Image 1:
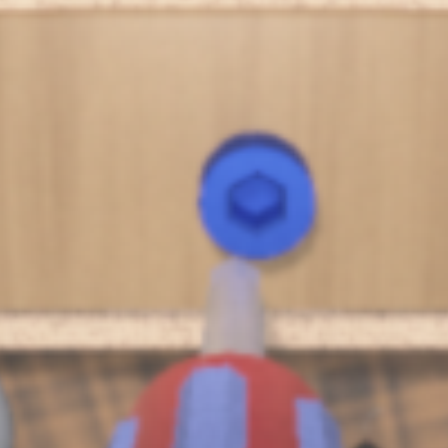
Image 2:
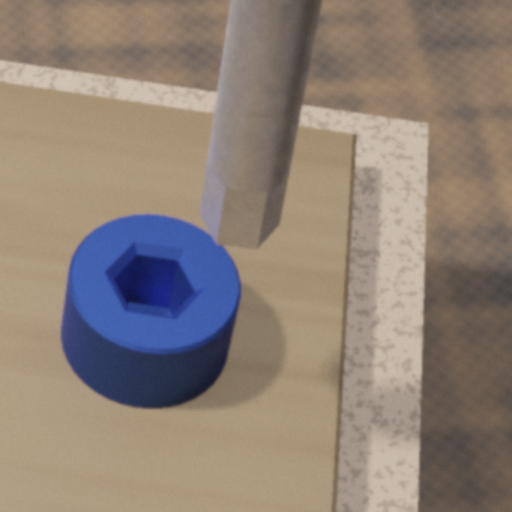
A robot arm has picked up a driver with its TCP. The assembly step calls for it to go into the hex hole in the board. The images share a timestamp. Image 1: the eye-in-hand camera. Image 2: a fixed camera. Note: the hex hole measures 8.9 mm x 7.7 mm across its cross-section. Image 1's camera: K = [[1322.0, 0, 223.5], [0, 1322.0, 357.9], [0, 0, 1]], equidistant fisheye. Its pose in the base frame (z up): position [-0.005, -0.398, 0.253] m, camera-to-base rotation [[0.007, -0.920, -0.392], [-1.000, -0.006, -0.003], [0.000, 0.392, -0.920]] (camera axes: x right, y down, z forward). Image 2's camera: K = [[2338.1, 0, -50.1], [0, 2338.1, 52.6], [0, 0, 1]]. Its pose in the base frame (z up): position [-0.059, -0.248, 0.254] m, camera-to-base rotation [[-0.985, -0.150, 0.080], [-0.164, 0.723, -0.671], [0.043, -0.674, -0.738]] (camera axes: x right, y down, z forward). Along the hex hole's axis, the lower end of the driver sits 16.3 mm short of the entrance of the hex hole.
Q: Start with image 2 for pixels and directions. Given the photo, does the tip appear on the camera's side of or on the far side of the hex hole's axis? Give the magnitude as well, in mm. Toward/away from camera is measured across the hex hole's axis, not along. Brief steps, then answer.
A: Image 2: tip at (238, 222), hex hole at (155, 279)
Image 1: tip at (234, 281), hex hole at (257, 204)
Let g be the gap along the axis, d the offset away from image 2's camera, and s the offset to the right in image 2
s ≈ 7.4 mm
In image 2 it looks 7.3 mm out along the axis: 0.61 g + 0.79 d - 0.02 s = 7.3
In image 1 it looks -4.3 mm across the axis (right is positive): 0.99 d - 0.15 s = -4.3
Solving: g = 16.4 mm, d = -3.2 mm
Answer: 3.2 mm to the camera's side
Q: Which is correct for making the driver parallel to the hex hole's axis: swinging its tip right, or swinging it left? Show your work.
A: Tip at (238, 222)
30 mm back along its center line: (272, 23)
If it were straight, that would be at (282, 20)
The difference has a component of 9.3 px left
At about 10.93 px/mm, that's 9.3 / 10.93 = 0.9 mm
Its rear end leans asin(0.9 / 30) = 2° that way, so its tip points right
Answer: left
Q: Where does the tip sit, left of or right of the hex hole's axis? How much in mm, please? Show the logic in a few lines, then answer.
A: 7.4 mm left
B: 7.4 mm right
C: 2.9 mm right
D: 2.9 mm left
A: Tip at (238, 222), hex hole at (155, 279)
Gap along the axis ≈ 16.3 mm
Pushed straight in, it lands at (218, 317)
Its miss has a component of 69.3 px right
Scale that way ≈ 9.36 px/mm
Offset = 69.3 / 9.36 = 7.4 mm
Answer: B
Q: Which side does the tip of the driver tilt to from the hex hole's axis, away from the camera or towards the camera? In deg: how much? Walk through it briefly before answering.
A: If it were straight, the driver would be seen about 39° from end-on
It's seen about 38° from end-on
Its rear end leans 39 - 38 = 1° towards the camera, so its tip points away from the camera
Answer: 1 deg away
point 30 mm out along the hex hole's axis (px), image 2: (187, 97)
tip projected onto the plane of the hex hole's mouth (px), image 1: (234, 247)
